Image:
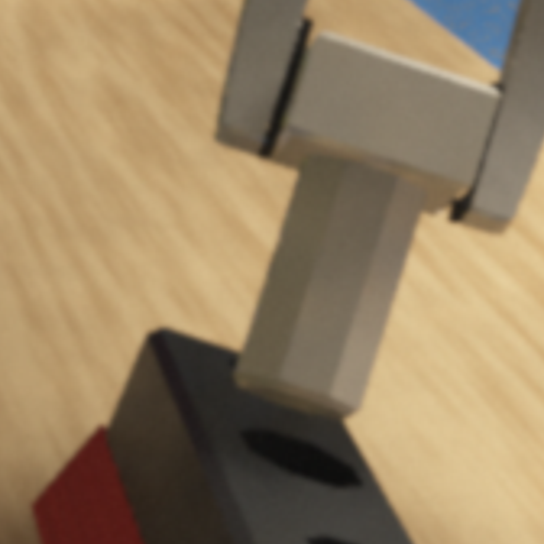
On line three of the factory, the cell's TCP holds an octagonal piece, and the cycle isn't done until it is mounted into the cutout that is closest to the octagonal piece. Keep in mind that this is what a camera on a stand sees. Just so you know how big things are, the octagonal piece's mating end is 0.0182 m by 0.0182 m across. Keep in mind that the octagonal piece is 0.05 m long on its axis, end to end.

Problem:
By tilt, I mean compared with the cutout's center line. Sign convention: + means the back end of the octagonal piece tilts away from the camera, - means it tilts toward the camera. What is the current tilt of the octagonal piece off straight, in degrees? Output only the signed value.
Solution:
+21

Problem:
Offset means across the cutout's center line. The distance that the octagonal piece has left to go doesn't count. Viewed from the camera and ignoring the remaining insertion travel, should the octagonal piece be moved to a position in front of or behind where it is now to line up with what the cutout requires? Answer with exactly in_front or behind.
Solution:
behind

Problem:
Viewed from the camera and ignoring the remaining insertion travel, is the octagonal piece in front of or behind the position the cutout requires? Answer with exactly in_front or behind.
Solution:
in_front

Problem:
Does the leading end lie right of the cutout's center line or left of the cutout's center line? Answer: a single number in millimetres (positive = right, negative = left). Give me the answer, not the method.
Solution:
-4.2

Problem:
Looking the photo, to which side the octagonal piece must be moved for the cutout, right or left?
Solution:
Right

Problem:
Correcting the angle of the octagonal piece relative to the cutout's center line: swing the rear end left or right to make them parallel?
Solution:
right

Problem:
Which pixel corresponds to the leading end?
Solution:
(293, 401)

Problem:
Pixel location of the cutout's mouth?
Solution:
(301, 458)

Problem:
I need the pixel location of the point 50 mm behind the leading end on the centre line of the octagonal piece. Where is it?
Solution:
(396, 77)

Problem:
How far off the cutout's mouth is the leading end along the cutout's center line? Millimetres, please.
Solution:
8.7 mm

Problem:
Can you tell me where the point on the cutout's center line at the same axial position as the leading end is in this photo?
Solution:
(324, 404)

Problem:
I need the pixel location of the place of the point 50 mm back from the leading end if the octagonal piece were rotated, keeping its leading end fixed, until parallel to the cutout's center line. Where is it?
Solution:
(428, 83)

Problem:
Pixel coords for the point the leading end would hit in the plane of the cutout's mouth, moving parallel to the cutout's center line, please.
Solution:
(270, 455)
